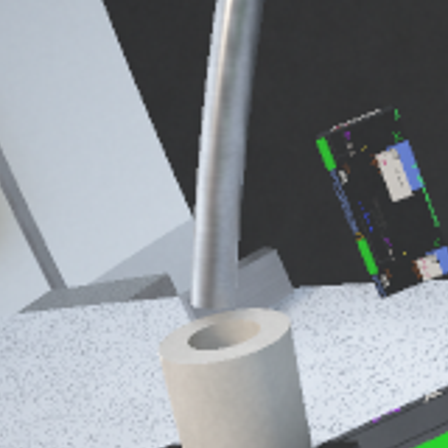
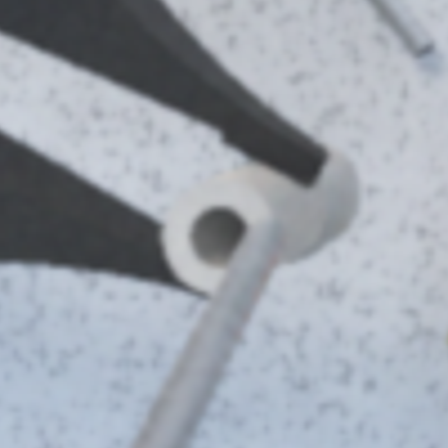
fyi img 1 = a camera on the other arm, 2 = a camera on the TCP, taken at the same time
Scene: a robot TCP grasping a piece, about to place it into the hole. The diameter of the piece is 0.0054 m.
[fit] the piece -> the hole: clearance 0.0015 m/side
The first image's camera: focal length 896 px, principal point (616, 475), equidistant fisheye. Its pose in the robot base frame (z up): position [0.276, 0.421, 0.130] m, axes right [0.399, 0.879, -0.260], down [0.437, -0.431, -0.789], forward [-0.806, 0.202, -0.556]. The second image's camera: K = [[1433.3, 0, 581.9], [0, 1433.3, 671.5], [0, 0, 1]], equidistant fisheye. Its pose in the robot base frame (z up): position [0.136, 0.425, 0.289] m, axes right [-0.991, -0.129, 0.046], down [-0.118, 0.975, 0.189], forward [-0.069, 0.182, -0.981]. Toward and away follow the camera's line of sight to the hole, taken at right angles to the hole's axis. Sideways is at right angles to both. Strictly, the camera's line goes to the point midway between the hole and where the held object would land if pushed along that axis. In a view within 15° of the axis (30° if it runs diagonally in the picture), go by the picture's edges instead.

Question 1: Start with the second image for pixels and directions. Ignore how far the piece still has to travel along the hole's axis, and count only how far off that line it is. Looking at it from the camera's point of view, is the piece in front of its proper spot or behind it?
front

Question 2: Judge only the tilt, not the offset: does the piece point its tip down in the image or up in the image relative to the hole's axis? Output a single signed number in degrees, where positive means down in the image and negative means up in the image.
-13

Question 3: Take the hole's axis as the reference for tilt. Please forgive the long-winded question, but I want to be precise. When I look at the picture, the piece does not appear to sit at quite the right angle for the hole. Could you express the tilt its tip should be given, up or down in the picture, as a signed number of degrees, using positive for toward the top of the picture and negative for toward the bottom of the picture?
-13°
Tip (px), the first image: (212, 303)
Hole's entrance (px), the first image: (223, 334)
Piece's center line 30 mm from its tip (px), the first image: (234, 46)
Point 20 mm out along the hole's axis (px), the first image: (194, 160)
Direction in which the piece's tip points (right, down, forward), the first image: [-0.17, 0.91, 0.38]
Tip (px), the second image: (267, 236)
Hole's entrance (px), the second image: (219, 237)
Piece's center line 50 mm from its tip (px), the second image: (173, 420)
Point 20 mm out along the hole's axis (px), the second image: (172, 262)
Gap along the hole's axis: 1.6 mm
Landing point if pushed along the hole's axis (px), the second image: (270, 234)
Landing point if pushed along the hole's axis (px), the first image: (215, 316)
